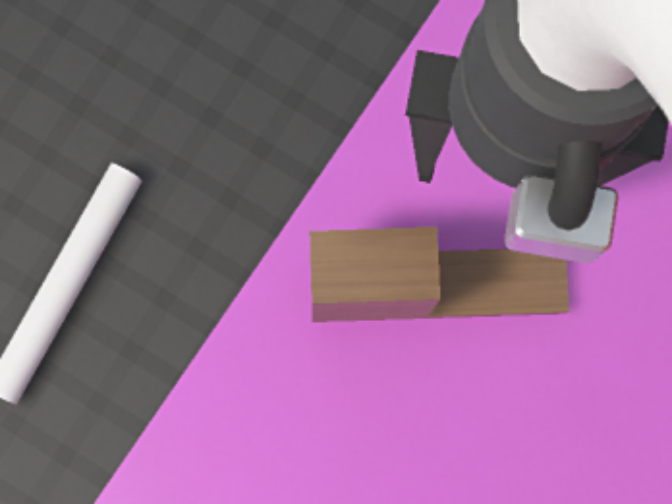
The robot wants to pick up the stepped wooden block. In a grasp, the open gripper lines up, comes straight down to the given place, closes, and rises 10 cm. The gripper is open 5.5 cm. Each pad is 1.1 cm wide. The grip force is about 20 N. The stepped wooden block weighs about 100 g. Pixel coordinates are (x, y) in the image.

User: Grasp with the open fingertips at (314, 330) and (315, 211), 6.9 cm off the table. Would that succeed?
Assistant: Yes.
